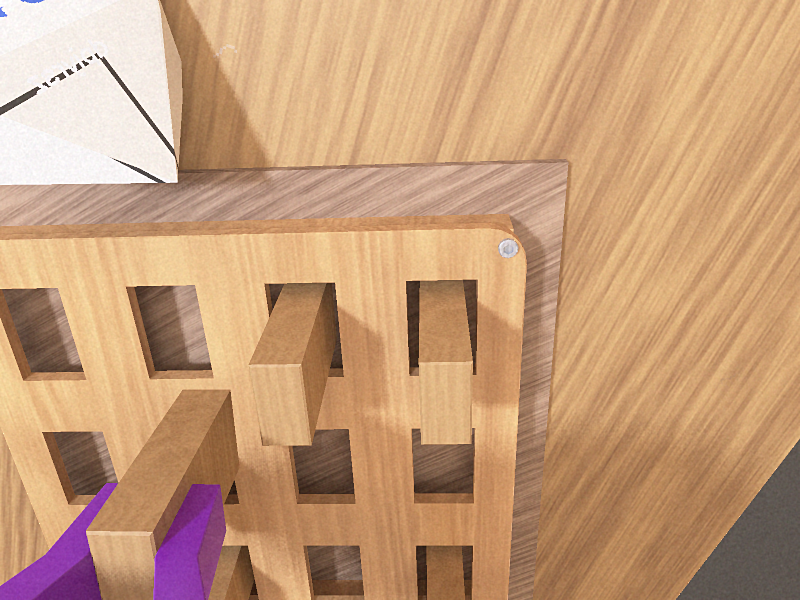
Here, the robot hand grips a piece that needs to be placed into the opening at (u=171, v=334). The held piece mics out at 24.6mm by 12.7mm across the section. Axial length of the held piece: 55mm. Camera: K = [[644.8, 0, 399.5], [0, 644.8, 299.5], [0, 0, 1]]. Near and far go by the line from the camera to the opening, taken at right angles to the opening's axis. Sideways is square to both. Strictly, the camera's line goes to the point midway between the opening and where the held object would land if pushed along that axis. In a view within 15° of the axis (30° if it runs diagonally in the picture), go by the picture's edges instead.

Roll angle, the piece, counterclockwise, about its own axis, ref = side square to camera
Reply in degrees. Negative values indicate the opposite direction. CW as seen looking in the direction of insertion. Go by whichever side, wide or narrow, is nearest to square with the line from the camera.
30.0
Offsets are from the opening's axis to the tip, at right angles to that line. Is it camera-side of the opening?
No.
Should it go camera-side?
Yes.
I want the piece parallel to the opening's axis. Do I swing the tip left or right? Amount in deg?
left, 2.7°
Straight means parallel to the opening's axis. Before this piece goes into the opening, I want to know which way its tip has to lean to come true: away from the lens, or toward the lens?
Toward the lens
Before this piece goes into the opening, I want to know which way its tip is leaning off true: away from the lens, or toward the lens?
Away from the lens
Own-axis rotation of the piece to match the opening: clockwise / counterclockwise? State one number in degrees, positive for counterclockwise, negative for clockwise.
1.6
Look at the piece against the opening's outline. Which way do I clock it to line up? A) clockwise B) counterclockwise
B
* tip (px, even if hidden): (212, 428)
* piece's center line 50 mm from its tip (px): (138, 566)
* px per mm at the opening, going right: 3.5
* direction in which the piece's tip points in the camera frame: [0.03, -0.37, 0.93]
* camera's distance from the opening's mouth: 20.6 cm
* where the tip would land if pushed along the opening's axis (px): (237, 373)
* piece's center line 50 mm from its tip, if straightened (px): (140, 584)
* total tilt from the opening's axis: 5.6°
